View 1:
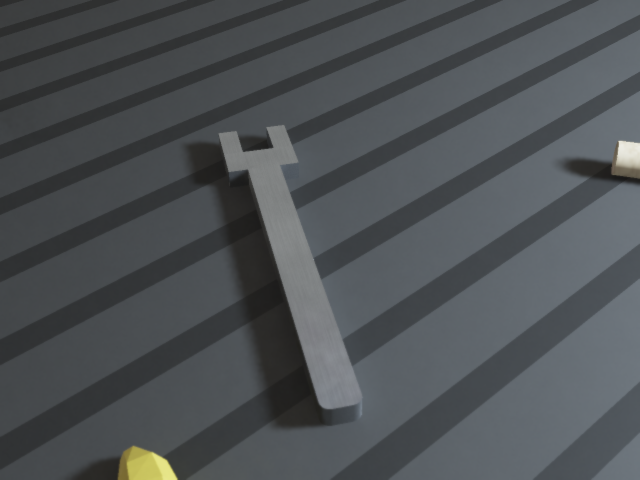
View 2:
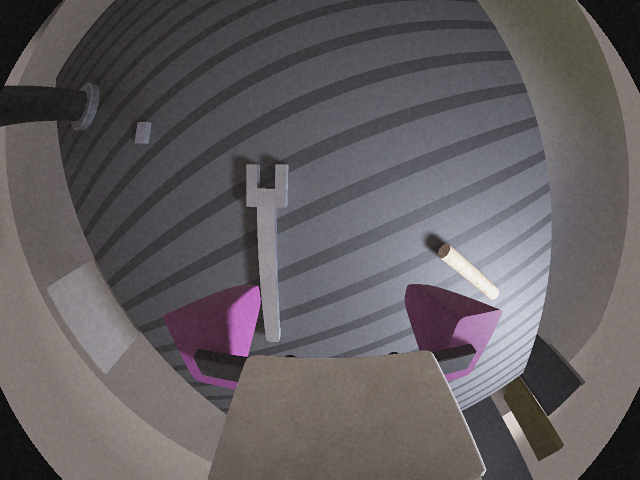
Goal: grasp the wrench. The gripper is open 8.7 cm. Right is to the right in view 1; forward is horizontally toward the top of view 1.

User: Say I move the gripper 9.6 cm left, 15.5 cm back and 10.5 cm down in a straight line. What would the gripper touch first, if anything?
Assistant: Nothing
